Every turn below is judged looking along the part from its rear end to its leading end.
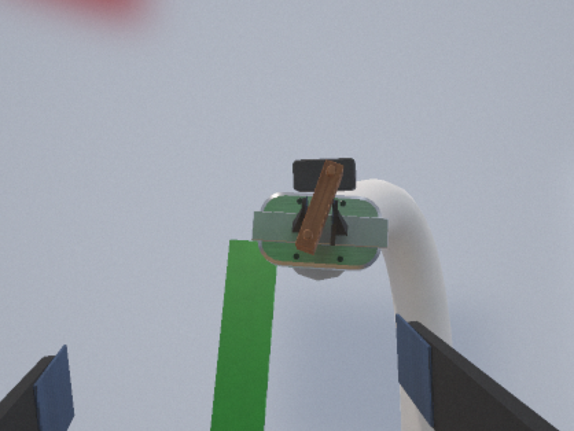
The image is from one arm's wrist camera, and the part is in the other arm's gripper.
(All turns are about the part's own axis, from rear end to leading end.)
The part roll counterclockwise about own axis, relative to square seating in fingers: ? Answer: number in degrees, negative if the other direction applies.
+17
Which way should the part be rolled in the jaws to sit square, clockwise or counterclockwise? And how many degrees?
17 degrees clockwise
